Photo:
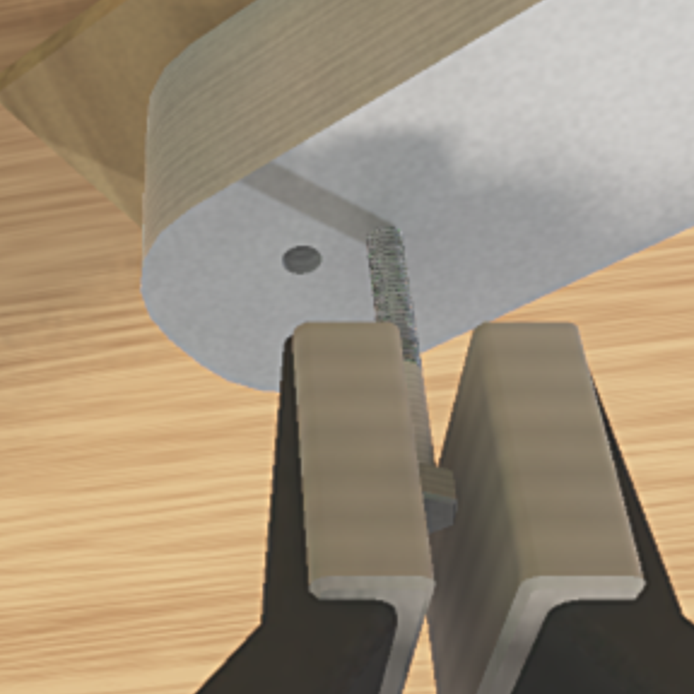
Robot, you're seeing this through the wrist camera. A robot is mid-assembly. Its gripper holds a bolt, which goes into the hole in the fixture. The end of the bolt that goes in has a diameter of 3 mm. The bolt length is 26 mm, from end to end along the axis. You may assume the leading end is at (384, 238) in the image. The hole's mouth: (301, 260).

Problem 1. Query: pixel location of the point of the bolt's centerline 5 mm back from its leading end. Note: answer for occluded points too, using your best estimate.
(390, 284)
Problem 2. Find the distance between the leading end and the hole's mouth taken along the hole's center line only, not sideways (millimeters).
0
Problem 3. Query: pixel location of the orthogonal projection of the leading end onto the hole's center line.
(301, 261)
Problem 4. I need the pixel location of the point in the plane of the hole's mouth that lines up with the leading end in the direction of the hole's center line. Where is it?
(384, 237)
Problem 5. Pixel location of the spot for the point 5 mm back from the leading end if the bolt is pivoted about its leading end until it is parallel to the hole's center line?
(390, 284)
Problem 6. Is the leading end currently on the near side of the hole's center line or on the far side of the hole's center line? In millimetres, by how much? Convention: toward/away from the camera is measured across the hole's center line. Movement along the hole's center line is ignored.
1 mm to the near side
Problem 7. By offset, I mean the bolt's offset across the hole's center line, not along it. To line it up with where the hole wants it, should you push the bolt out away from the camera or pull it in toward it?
Push out
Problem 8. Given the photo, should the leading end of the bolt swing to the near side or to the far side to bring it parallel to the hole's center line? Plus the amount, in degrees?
0 degrees
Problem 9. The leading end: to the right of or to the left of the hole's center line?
Right
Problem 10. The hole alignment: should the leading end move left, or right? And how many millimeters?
7 mm left
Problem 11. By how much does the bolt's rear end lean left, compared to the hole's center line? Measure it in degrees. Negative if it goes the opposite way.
0
